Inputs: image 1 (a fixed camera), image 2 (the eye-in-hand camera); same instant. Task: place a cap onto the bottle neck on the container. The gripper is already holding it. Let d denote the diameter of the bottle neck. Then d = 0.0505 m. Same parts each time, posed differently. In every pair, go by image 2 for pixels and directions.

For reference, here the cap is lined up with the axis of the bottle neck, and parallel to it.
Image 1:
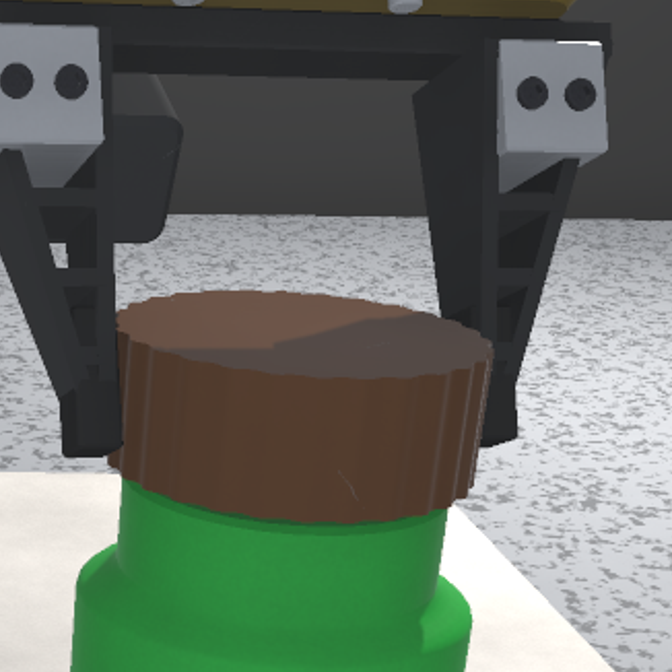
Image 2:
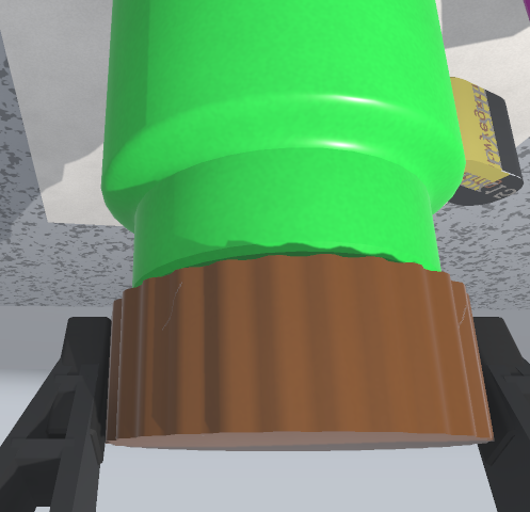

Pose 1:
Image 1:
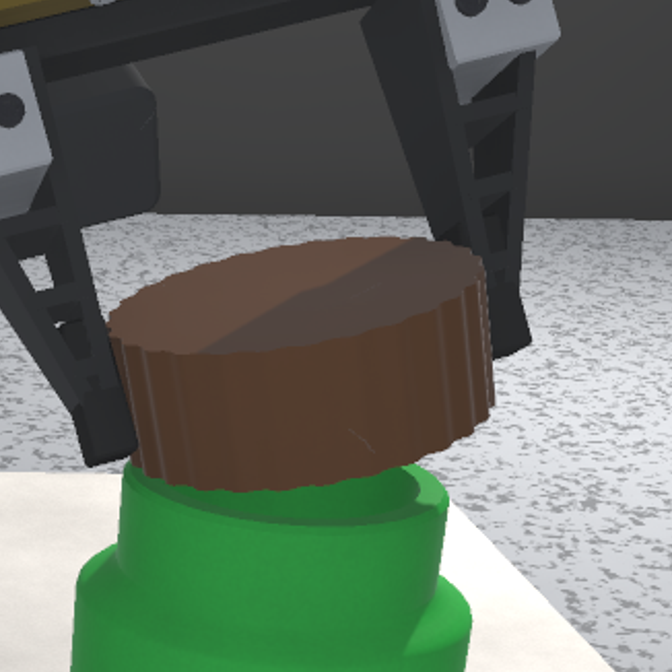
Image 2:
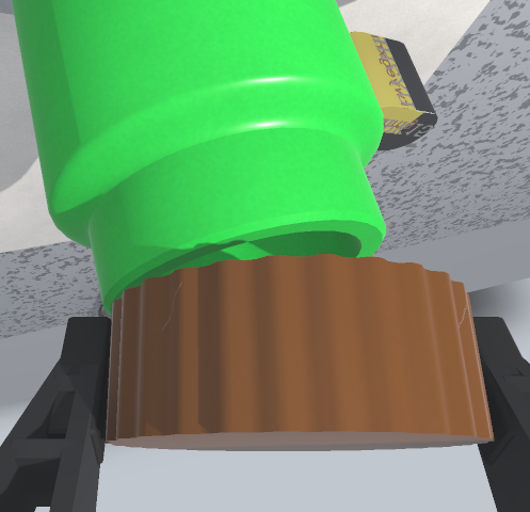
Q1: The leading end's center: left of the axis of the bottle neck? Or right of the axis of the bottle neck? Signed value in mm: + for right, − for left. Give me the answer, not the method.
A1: 4
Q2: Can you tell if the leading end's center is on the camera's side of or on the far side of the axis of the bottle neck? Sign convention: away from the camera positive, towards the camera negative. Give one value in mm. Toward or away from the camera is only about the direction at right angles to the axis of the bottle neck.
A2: -2
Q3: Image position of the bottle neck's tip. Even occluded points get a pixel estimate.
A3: (245,282)
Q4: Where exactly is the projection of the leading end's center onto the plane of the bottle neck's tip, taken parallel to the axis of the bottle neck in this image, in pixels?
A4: (269,271)

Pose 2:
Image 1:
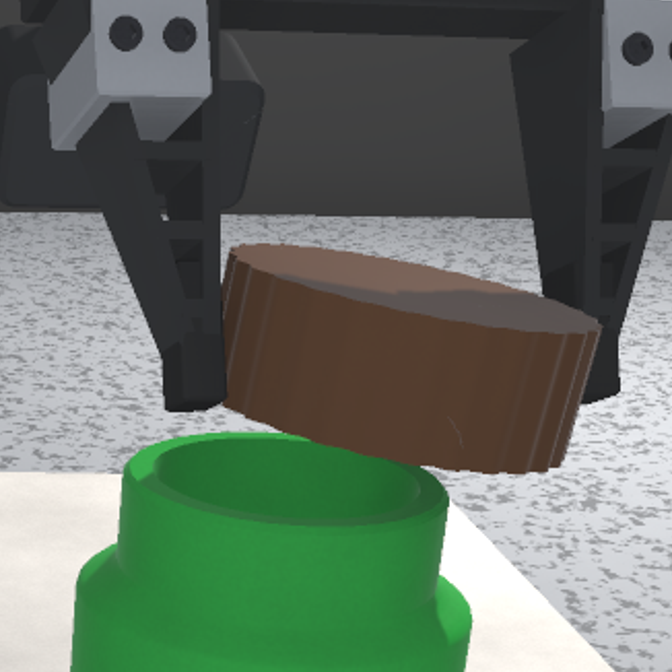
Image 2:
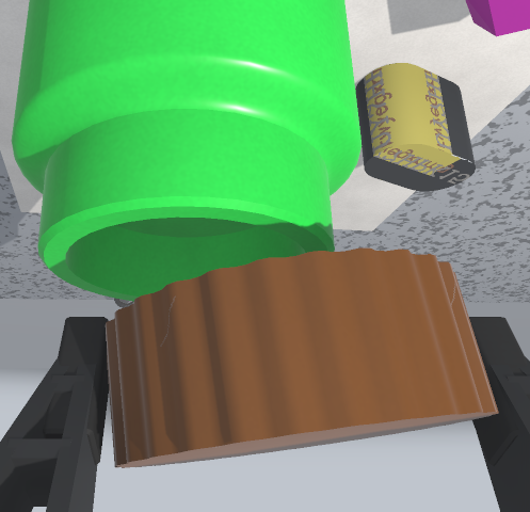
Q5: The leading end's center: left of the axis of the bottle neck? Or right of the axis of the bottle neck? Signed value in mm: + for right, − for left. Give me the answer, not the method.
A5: 15
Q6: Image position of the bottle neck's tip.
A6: (186,266)
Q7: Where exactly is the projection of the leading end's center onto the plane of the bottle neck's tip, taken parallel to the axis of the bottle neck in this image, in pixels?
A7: (272,265)
